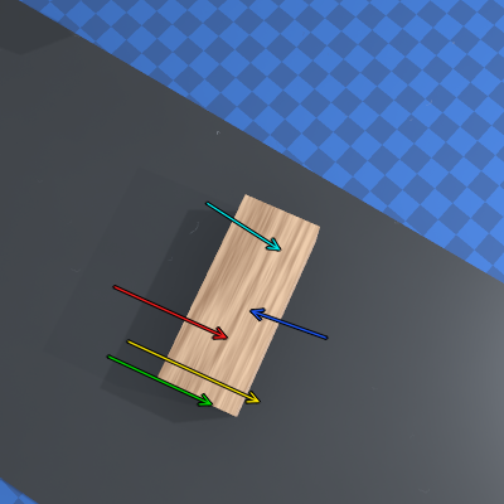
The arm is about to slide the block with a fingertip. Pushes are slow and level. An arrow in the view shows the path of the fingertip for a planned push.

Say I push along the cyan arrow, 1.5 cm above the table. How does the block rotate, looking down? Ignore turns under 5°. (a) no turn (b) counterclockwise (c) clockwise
c
